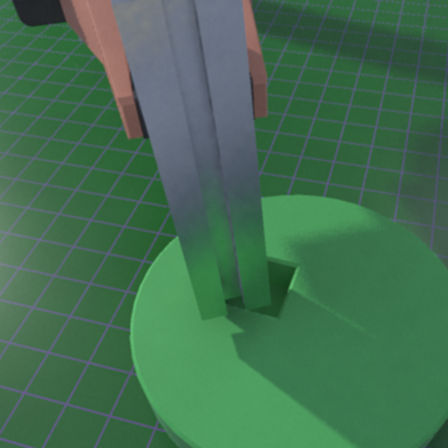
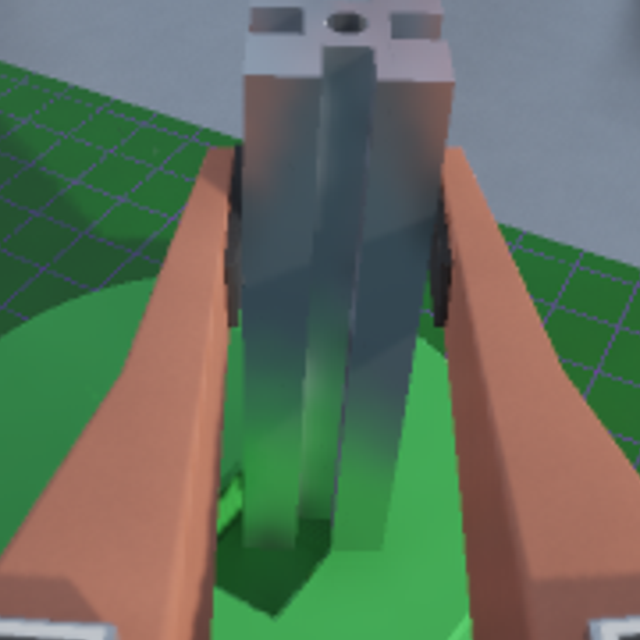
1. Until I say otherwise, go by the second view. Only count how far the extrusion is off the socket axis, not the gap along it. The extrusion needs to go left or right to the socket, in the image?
Left

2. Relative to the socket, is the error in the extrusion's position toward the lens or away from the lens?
Away from the lens

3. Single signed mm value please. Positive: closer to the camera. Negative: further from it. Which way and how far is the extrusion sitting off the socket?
-5.4

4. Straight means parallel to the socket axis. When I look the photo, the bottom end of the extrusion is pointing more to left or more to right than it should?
left

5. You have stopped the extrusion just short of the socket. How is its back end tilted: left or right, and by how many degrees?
Right, 2°

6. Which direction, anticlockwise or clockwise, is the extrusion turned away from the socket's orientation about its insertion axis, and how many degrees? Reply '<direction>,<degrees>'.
anticlockwise,32

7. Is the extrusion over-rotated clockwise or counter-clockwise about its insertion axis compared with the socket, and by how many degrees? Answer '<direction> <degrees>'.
counter-clockwise 32

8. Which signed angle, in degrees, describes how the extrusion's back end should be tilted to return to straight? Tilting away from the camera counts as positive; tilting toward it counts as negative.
+3°

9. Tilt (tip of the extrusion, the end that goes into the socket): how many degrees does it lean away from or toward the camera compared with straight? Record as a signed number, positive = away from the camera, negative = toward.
3°

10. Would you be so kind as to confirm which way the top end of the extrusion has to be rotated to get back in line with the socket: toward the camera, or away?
Away
